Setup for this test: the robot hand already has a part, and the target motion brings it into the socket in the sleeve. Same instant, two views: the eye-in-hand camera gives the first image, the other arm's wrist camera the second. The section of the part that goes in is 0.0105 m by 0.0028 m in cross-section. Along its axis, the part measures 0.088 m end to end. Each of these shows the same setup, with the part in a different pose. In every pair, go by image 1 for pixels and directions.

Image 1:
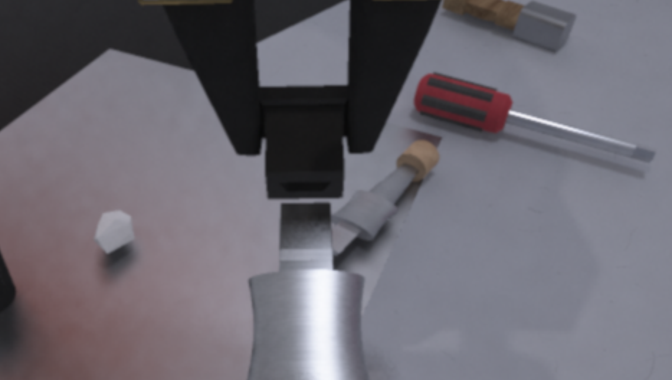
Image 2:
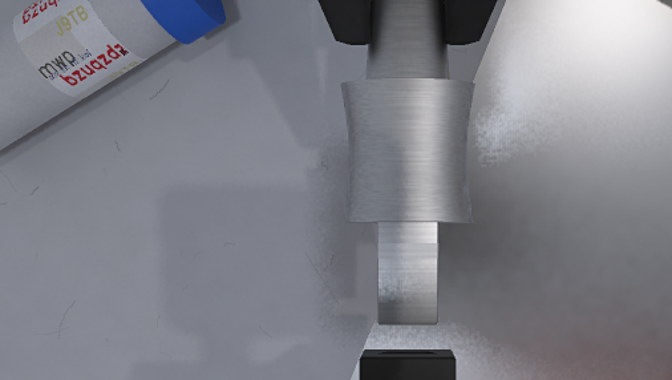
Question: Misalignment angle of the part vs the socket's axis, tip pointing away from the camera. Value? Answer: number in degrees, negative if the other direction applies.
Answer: 0

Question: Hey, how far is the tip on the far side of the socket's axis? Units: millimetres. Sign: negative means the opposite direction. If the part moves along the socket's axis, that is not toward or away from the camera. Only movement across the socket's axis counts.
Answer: 0.0

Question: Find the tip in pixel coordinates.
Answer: [305, 206]

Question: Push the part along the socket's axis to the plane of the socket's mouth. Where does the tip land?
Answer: [305, 186]

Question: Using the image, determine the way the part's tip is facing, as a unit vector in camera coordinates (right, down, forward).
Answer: [-0.01, -0.89, 0.46]

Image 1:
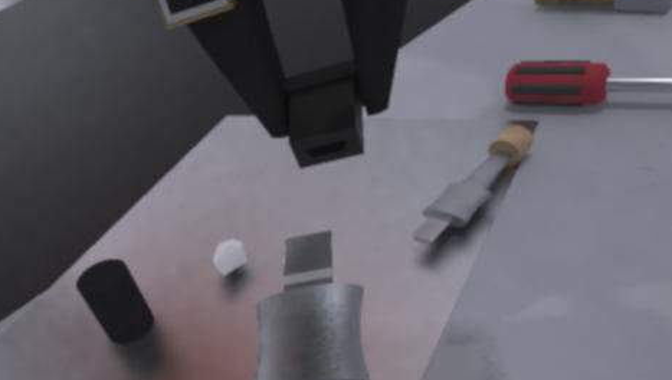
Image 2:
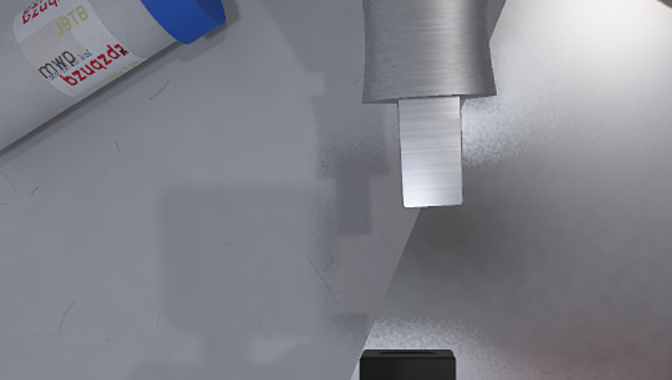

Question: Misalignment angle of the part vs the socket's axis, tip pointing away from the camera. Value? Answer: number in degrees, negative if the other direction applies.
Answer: 7

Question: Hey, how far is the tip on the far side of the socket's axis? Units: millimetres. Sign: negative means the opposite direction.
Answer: 2.5

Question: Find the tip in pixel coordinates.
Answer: [309, 239]

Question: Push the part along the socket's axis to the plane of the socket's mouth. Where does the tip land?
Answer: [310, 157]

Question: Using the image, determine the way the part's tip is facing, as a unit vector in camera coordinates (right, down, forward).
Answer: [0.01, -0.77, 0.64]

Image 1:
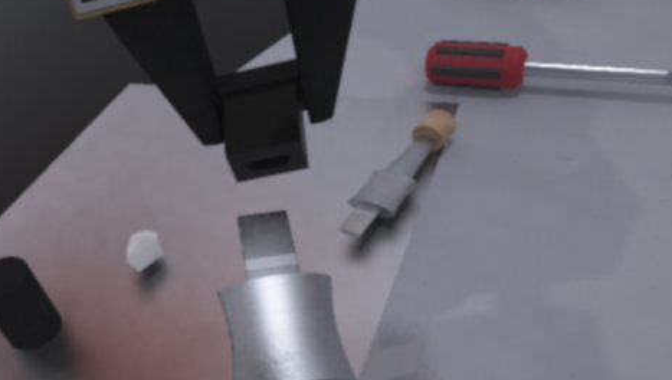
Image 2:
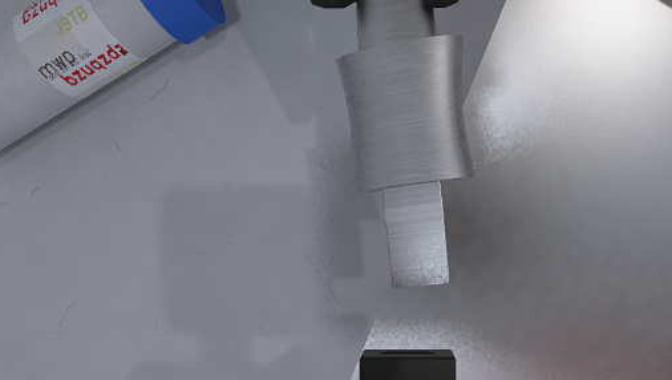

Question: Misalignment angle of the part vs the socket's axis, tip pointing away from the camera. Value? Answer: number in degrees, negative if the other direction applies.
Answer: 2

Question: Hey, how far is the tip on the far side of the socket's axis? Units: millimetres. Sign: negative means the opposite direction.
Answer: 3.1

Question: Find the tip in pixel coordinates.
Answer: [261, 217]

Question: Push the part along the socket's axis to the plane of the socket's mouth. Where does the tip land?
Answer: [259, 174]

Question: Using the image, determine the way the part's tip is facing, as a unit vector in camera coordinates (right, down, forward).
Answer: [-0.18, -0.85, 0.50]
